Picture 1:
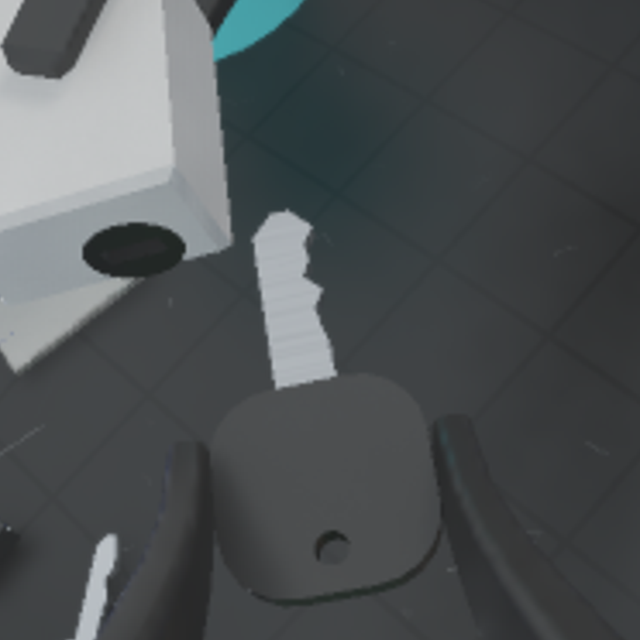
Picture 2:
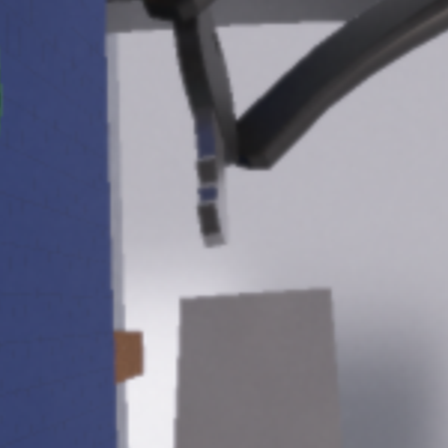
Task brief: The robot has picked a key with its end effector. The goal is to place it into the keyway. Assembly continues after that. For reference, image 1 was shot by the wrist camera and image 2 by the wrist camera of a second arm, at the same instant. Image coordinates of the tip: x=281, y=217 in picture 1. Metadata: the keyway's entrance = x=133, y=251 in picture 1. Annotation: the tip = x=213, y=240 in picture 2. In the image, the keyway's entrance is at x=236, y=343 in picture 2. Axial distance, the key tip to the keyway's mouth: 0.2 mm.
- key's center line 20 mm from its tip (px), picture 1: x=304, y=359
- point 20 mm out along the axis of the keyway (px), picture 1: x=141, y=388
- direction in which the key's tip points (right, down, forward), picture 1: [-0.10, -0.91, 0.39]
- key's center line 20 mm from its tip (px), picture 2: x=209, y=142
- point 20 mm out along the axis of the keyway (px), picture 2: x=236, y=246
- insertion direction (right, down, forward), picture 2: [-0.03, 0.81, -0.59]
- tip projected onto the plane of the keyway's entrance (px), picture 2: x=213, y=241
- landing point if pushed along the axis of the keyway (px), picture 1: x=280, y=216
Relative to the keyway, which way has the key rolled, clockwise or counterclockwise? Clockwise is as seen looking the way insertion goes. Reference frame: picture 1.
clockwise
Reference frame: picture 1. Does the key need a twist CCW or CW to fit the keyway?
It needs a 7° twist CCW.
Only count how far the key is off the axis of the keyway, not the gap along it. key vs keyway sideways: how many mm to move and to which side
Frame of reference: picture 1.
19.1 mm, left
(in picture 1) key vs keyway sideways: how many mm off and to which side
19.1 mm, right
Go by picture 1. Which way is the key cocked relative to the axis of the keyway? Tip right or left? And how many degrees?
2 deg left
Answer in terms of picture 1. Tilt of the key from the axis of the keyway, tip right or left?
left
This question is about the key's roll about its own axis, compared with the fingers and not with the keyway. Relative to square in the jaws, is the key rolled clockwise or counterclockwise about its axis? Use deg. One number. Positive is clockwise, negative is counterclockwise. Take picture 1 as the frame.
-7
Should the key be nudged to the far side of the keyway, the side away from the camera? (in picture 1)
Yes
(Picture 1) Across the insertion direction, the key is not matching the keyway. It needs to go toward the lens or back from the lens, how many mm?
Back from the lens, 5.4 mm.
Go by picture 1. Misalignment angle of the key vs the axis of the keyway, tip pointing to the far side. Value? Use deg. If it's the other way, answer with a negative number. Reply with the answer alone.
-2
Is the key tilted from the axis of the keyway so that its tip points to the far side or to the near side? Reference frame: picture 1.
near side
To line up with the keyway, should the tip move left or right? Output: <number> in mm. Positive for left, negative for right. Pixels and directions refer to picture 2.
-3.3
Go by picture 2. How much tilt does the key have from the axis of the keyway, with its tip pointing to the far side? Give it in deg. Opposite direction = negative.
1
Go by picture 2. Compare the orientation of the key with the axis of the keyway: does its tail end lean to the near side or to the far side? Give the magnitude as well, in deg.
1 deg to the near side
